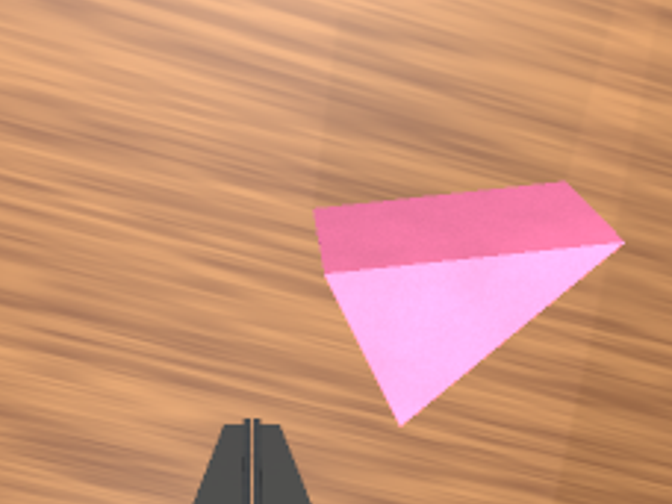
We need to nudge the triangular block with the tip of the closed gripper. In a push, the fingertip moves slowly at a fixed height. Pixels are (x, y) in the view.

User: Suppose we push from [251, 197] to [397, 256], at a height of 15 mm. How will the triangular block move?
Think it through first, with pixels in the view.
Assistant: In the view, it goes mostly right.
The center of mass is at [431, 278]. Projected to the push's height, it's at [428, 271].
The push's line passes through the center of mass.
Pushing right, through the center of mass, slides it with almost no turn.
Answer: It slides along with almost no turn.
